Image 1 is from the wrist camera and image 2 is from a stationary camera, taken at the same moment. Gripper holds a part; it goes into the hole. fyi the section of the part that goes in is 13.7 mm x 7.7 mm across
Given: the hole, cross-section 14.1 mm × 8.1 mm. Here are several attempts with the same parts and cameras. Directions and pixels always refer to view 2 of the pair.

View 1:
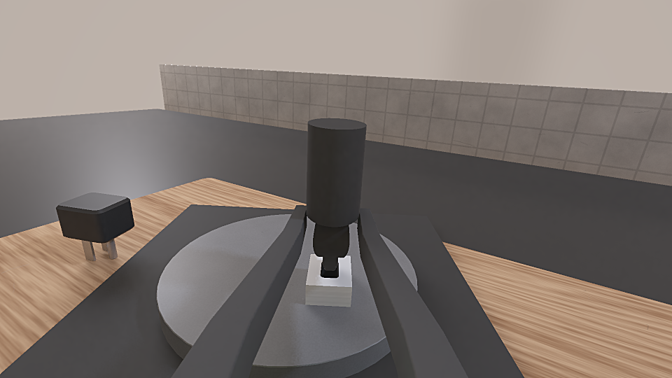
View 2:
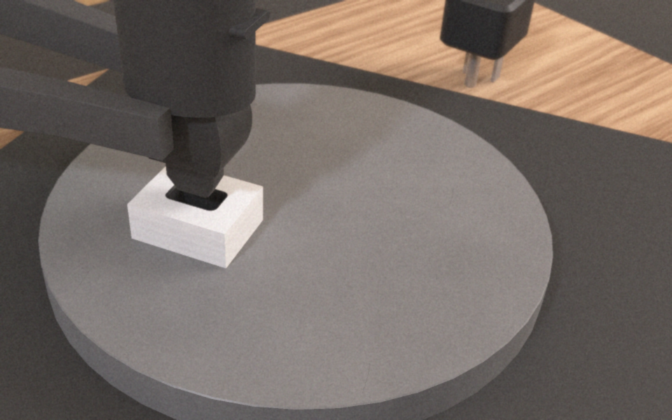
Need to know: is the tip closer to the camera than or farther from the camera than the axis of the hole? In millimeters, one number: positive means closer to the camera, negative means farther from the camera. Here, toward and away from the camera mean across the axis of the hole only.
0
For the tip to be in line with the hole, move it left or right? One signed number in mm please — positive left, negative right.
0
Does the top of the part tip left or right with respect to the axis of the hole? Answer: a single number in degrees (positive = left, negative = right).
0
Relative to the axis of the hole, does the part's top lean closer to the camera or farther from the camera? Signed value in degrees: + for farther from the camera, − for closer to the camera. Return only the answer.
0
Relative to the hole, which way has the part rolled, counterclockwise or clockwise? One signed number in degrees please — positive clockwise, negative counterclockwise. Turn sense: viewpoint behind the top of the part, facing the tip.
0
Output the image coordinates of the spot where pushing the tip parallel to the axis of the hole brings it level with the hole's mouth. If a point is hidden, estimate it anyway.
(196, 195)
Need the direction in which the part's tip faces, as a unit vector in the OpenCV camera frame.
[-0.06, 0.79, 0.62]

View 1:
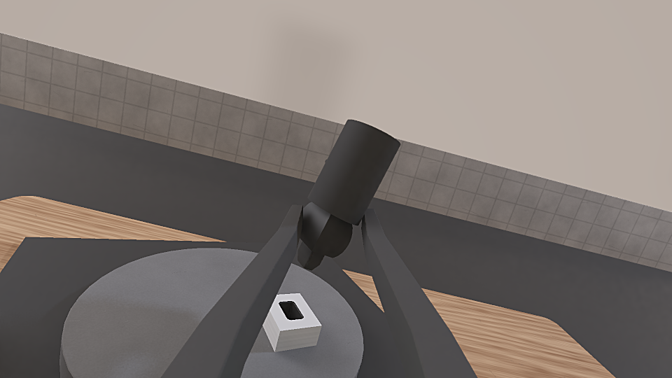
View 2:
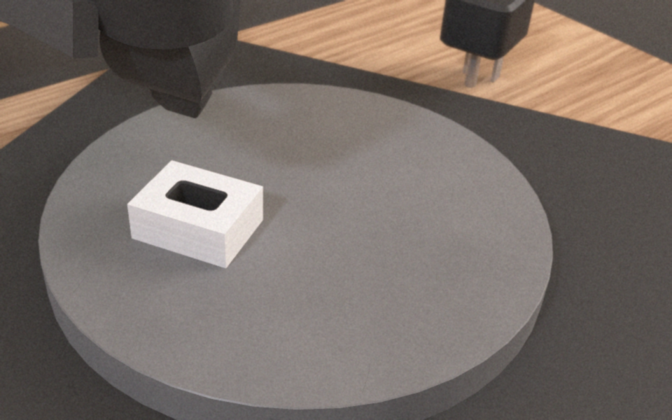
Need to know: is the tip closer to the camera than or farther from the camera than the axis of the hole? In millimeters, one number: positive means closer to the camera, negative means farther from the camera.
-1
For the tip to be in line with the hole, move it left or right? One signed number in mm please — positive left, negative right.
-1
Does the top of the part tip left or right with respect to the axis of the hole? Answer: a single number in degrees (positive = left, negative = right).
7
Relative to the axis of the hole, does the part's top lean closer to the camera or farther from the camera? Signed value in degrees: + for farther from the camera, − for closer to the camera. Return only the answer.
-14
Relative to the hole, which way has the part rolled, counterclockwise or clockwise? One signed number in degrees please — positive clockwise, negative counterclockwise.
1
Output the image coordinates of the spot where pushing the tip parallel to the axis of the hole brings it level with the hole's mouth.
(191, 193)
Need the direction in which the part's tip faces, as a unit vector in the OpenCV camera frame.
[0.03, 0.61, 0.79]

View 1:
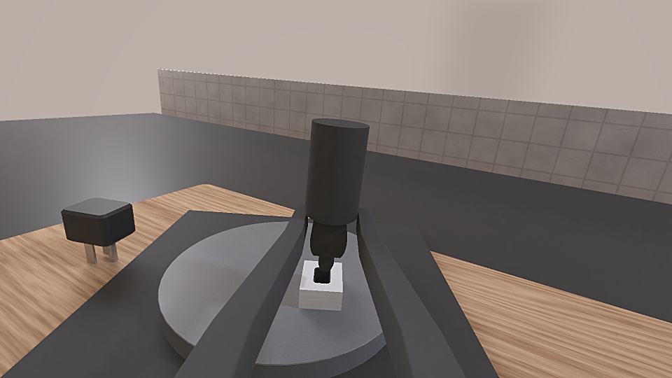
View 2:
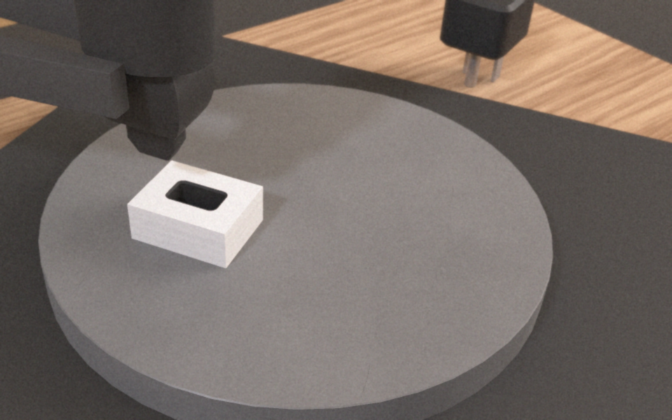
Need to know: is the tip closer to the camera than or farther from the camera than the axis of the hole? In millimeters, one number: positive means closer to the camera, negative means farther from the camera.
-4
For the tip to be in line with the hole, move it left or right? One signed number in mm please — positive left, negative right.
-9
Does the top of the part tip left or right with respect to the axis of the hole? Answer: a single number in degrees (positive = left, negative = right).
0
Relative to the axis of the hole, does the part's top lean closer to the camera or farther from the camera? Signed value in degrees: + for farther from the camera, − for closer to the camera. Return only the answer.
-2
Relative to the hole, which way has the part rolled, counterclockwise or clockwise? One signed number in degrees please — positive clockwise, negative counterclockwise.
1
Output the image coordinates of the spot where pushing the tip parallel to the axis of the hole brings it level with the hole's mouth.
(161, 188)
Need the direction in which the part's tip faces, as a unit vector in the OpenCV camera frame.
[-0.07, 0.76, 0.64]

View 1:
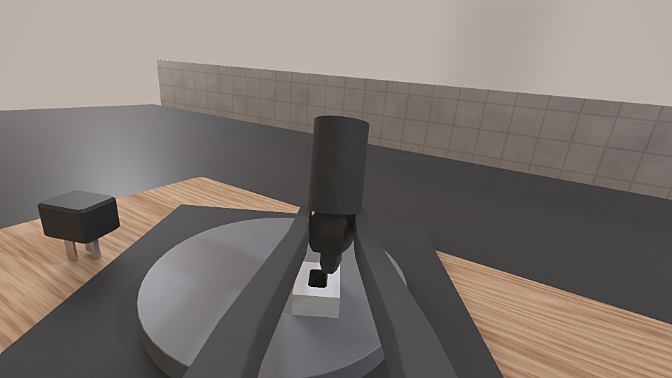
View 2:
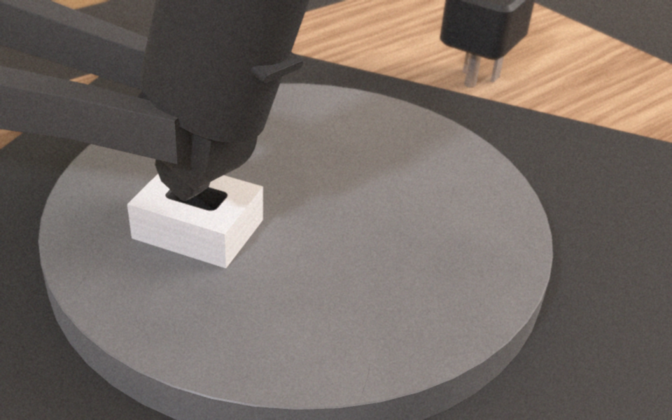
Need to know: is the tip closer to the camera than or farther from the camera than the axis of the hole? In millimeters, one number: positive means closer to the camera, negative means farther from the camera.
4
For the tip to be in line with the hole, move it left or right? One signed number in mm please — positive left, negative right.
-4
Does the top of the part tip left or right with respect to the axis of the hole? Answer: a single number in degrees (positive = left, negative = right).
-14
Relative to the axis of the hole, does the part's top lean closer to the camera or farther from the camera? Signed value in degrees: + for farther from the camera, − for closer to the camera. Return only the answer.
-9
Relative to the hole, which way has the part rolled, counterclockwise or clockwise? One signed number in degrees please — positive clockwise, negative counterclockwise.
17
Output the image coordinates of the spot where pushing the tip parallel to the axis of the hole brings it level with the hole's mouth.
(180, 205)
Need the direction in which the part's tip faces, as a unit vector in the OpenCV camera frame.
[-0.32, 0.68, 0.66]

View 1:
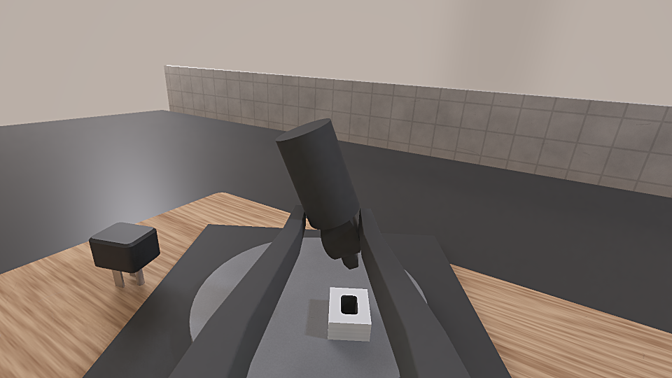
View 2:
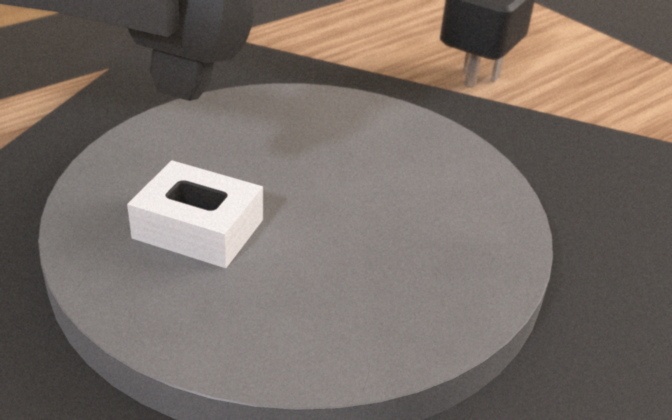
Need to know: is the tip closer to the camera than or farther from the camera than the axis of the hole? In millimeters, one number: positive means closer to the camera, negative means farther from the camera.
-2
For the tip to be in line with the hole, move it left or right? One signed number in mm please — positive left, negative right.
-3
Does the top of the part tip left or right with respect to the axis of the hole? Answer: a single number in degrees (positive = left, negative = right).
-12
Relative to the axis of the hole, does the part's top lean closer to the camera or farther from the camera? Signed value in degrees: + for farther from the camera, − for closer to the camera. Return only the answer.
18
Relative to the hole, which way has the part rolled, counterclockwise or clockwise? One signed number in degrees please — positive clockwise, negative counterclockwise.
0
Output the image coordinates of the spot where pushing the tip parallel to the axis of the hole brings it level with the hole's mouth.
(184, 191)
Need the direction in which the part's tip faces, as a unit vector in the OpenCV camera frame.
[-0.21, 0.93, 0.30]
